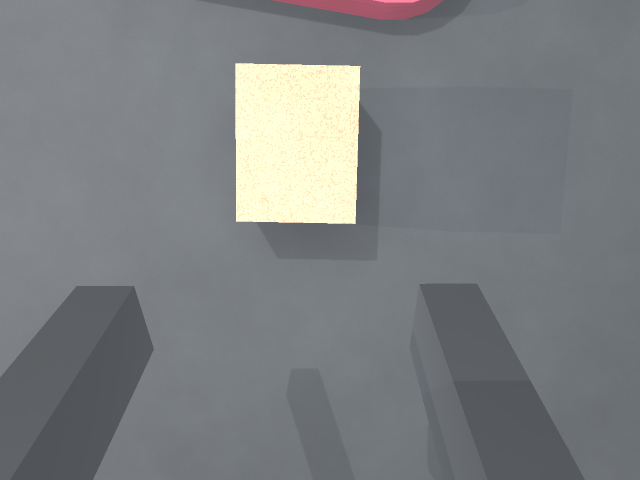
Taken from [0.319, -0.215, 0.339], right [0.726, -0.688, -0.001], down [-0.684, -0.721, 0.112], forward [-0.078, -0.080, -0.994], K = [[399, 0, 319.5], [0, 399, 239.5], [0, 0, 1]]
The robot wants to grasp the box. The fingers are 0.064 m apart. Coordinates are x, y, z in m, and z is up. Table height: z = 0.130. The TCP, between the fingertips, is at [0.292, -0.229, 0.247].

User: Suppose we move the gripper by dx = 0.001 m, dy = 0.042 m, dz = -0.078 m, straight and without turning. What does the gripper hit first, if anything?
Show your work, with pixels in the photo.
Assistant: Path of the gripper's tip: [279, 318] to [231, 189]
Height above the table: 0.117 m to 0.038 m
After 0.081 m, a finger hits the box at [312, 216].
Answer: The box
